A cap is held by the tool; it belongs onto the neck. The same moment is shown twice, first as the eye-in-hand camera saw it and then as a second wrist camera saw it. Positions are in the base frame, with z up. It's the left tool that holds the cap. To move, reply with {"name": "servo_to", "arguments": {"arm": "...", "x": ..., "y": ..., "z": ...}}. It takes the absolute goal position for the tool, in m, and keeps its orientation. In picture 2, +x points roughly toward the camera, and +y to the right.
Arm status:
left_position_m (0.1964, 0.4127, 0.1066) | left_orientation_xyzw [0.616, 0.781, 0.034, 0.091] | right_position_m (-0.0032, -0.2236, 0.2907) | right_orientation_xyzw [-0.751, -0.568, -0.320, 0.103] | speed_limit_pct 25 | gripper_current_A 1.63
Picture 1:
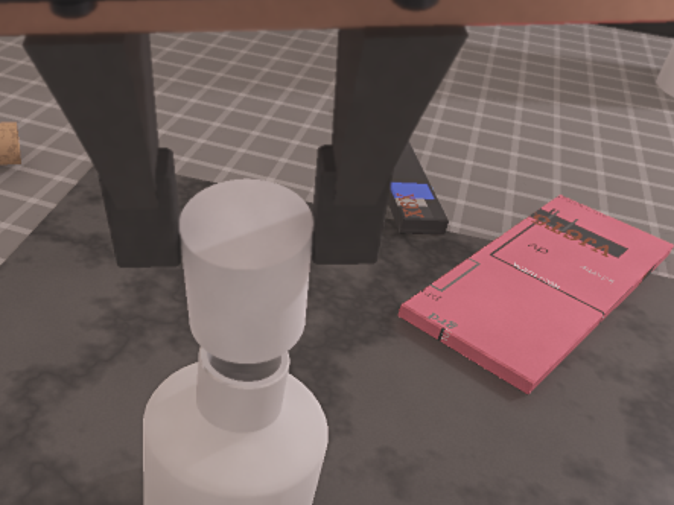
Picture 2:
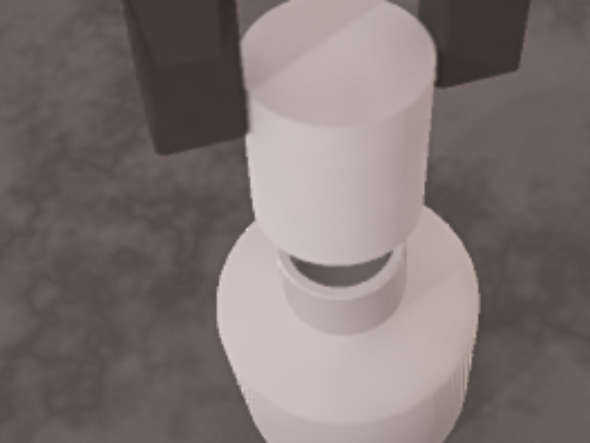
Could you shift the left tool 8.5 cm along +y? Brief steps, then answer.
Now at (0.1964, 0.4127, 0.1066)
Move by (0.0000, 0.0850, 0.0000)
x: 0.1964 + 0.0000 = 0.1964
y: 0.4127 + 0.0850 = 0.4977
z: 0.1066 + 0.0000 = 0.1066
So: {"name": "servo_to", "arguments": {"arm": "left", "x": 0.1964, "y": 0.4977, "z": 0.1066}}
